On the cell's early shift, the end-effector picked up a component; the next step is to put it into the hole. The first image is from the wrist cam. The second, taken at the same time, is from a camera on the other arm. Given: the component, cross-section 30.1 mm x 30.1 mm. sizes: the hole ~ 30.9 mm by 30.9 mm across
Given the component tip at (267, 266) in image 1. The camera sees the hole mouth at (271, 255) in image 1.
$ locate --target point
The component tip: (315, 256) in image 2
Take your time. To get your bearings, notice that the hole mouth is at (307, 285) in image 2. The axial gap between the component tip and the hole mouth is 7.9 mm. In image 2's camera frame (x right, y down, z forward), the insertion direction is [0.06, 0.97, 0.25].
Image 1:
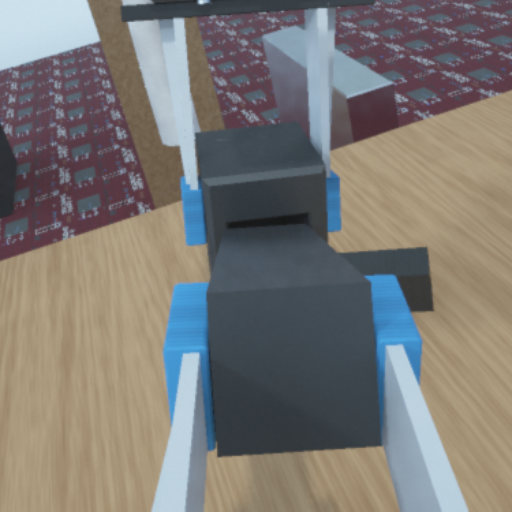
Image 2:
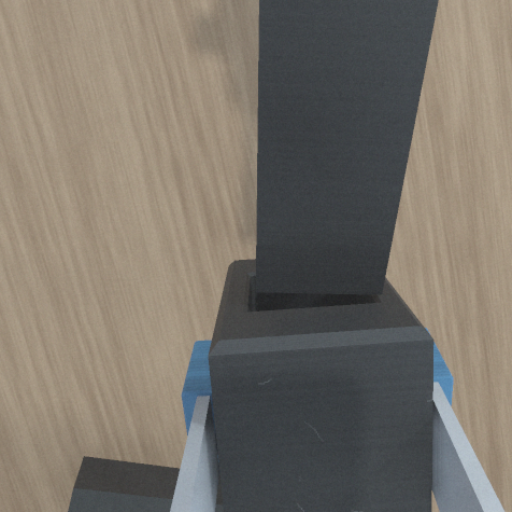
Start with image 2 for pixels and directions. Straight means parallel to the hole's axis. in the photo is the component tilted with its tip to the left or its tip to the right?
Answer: left

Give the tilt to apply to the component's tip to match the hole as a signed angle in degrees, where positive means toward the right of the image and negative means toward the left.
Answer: +6°

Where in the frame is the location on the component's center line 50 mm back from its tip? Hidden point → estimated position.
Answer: (333, 59)

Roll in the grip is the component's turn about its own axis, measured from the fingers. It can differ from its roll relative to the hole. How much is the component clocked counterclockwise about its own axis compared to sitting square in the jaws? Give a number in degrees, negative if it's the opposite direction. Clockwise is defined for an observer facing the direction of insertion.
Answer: 1

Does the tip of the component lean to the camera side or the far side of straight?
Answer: It leans to the far side, by 21°.

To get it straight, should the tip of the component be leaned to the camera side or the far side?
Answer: Lean it 21° to the camera side.

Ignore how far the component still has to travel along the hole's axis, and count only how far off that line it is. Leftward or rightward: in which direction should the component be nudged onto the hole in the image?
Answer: Leftward

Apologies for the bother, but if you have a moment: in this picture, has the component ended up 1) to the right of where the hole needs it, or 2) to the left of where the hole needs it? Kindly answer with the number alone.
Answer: 1

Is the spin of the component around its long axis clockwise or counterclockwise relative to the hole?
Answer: Clockwise

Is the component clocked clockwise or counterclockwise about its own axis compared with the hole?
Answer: Clockwise

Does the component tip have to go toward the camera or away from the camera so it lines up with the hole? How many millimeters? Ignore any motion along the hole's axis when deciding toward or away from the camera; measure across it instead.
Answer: Toward, 0.3 mm

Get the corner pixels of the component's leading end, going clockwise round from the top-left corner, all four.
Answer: (259, 223), (364, 226), (381, 295), (255, 292)

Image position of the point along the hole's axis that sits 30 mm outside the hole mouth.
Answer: (301, 171)

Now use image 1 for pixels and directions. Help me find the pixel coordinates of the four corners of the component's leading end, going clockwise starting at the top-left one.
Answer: (224, 229), (305, 223), (310, 304), (230, 309)

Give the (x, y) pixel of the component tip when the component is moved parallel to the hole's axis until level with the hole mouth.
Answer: (264, 256)

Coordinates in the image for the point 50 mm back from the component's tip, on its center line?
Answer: (274, 291)

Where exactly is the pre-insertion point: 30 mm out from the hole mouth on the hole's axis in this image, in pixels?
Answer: (284, 297)

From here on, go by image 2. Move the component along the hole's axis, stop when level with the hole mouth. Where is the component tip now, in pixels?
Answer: (316, 285)
